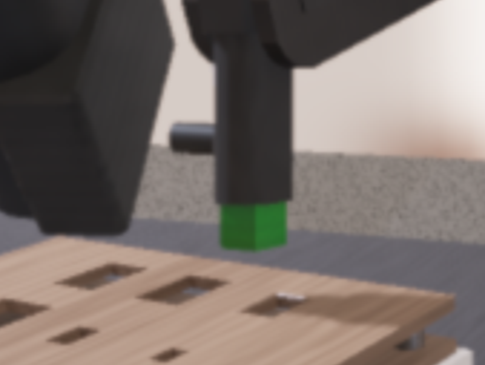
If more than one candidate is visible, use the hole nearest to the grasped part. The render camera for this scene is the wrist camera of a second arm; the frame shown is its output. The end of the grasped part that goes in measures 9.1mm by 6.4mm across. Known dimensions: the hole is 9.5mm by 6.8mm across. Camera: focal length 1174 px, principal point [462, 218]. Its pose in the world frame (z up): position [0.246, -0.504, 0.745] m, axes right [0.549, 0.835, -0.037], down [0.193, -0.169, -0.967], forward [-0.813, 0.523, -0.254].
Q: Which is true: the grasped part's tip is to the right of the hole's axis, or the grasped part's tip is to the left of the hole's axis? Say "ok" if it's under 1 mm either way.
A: left
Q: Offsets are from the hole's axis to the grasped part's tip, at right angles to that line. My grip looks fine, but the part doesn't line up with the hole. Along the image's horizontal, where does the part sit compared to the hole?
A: To the left of it.
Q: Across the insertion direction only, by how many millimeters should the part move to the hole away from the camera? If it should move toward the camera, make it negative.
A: -3.3 mm
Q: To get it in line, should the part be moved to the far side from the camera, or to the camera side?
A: To the camera side, 3.3 mm.
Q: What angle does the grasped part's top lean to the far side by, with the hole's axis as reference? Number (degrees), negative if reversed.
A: 7
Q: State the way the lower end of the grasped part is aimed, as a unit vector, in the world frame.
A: [0.08, -0.12, -0.99]
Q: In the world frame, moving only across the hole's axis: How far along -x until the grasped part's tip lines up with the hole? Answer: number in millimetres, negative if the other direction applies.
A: -4.0
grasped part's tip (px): [254, 247]
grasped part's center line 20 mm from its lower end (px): [254, 118]
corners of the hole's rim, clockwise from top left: [237, 311], [276, 293], [310, 298], [272, 317]
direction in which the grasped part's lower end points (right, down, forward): [-0.02, 0.99, 0.12]
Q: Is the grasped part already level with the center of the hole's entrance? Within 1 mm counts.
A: no
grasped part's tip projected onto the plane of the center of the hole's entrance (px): [258, 299]
